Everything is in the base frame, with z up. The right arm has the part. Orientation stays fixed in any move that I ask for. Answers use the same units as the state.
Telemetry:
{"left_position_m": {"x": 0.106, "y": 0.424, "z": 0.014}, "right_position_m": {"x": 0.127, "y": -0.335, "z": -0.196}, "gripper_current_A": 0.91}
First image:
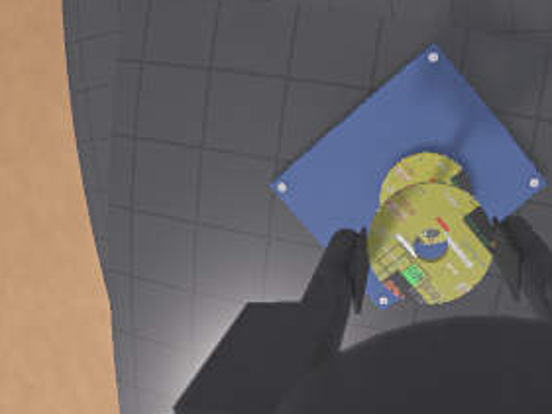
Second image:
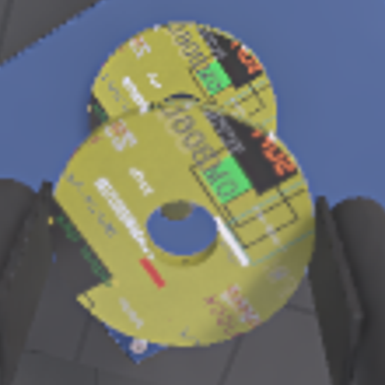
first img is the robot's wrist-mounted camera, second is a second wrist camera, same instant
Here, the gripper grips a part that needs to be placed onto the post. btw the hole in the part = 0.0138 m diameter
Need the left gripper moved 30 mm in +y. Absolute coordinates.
{"x": 0.106, "y": 0.454, "z": 0.014}
